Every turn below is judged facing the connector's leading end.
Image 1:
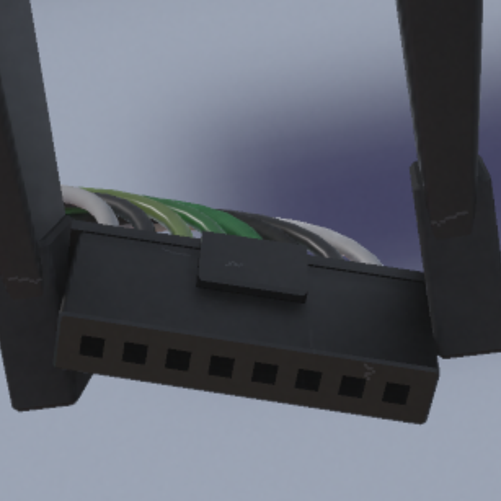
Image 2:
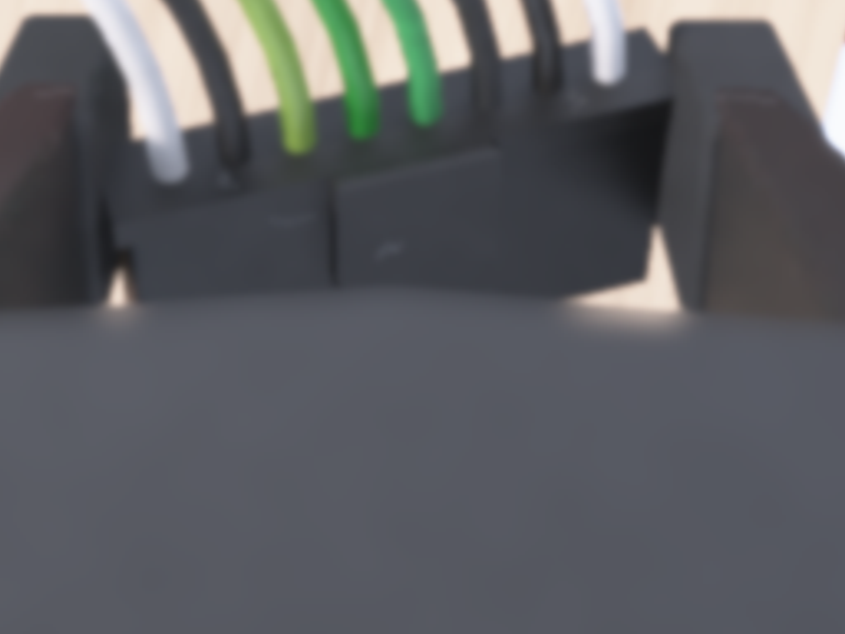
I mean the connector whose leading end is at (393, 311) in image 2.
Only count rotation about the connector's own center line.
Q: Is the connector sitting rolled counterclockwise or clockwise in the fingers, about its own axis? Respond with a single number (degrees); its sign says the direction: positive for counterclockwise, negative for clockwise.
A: -19.2
